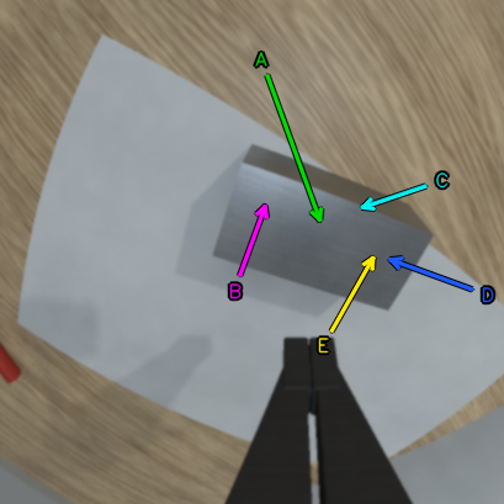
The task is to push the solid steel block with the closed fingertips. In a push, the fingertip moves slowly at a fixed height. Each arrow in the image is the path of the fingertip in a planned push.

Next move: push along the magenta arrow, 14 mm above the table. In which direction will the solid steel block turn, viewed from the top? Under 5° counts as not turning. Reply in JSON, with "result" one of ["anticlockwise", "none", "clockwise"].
{"result": "clockwise"}
